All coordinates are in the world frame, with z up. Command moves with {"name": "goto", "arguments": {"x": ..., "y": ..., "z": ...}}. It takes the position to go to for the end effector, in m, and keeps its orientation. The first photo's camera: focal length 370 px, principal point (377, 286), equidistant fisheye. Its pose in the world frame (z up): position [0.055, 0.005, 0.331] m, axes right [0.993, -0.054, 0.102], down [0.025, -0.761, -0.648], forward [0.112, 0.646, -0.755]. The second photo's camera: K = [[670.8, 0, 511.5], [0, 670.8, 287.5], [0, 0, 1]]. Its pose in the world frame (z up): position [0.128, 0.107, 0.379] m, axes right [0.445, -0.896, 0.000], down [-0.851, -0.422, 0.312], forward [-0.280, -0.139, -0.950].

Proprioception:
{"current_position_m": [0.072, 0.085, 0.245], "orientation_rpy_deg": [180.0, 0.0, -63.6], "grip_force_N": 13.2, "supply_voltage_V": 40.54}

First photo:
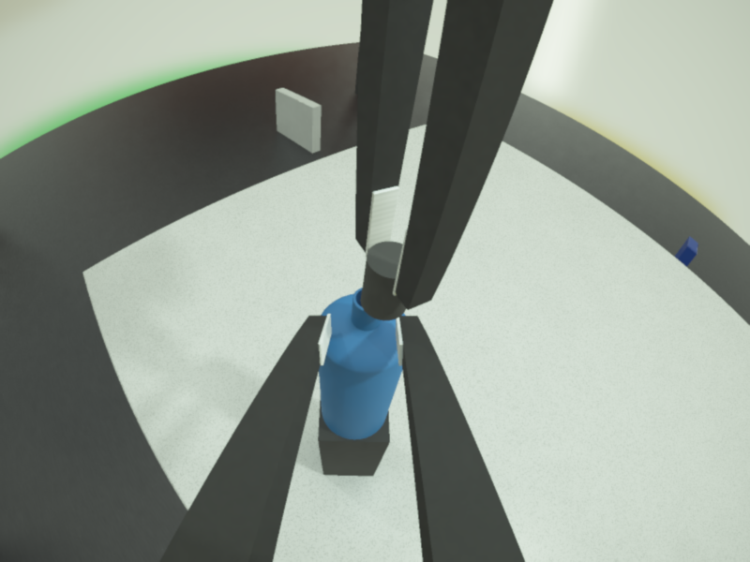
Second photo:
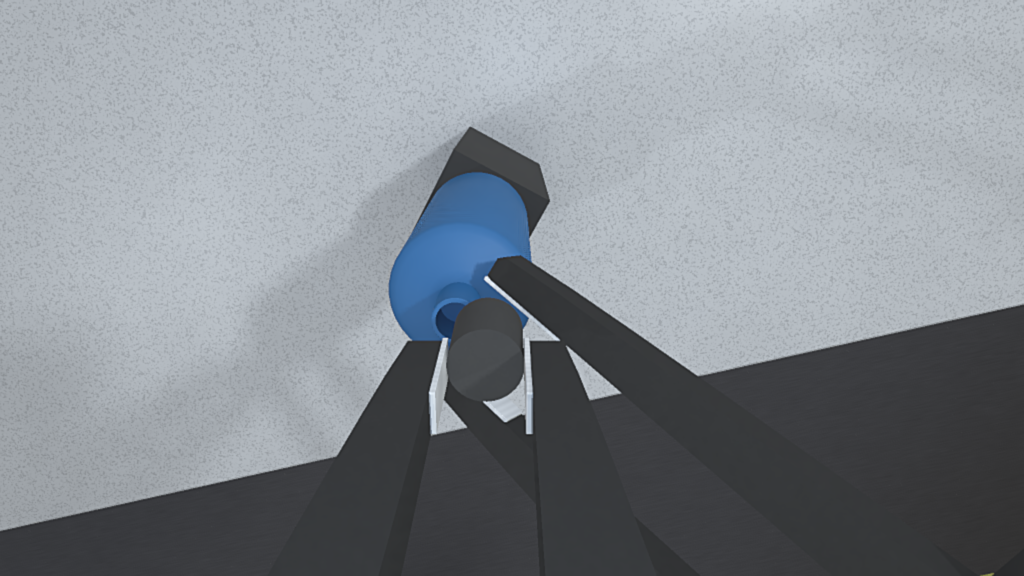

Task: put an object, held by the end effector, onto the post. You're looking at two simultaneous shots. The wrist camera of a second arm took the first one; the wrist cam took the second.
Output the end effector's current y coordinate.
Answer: 0.085
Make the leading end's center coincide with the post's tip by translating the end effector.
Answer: {"name": "goto", "arguments": {"x": 0.068, "y": 0.092, "z": 0.238}}
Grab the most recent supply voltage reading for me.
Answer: 40.54 V
